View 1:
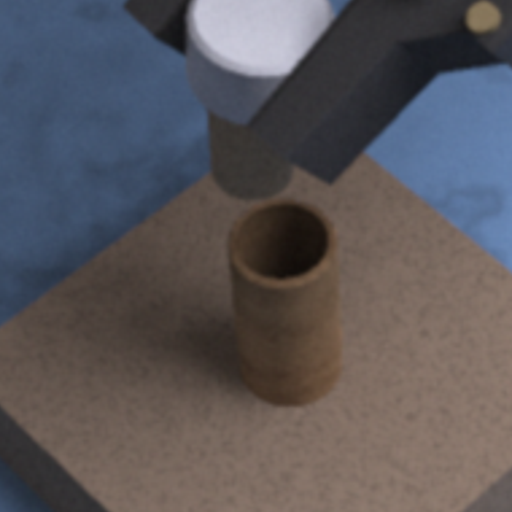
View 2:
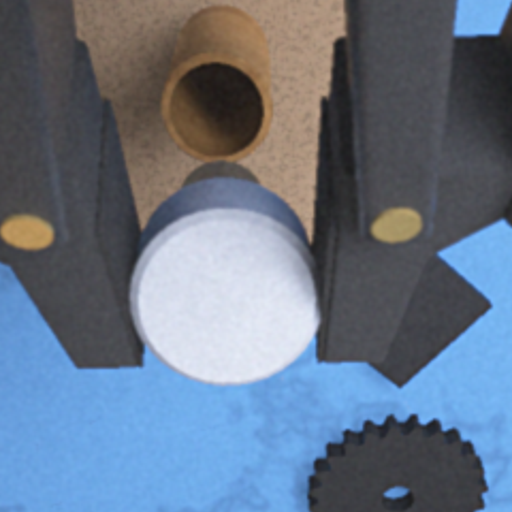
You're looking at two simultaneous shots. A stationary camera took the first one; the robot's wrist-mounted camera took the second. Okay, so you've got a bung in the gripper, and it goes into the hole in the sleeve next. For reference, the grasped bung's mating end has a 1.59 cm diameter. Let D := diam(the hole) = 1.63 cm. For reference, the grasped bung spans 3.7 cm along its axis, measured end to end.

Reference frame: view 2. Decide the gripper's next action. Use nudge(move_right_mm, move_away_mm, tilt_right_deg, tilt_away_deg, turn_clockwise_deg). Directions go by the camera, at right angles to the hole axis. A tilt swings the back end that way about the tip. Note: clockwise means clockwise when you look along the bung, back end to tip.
nudge(-2.0, -5.7, -2, 5, 0)
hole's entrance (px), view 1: (282, 241)
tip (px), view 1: (252, 168)
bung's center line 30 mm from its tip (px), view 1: (259, 47)
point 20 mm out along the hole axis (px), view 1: (277, 171)
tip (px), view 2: (222, 204)
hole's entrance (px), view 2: (217, 111)
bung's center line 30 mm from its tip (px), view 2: (226, 280)
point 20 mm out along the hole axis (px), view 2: (213, 150)
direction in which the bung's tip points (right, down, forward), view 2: [-0.09, -0.50, 0.86]
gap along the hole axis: 27 mm
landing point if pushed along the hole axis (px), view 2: (225, 145)
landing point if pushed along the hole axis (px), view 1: (260, 264)
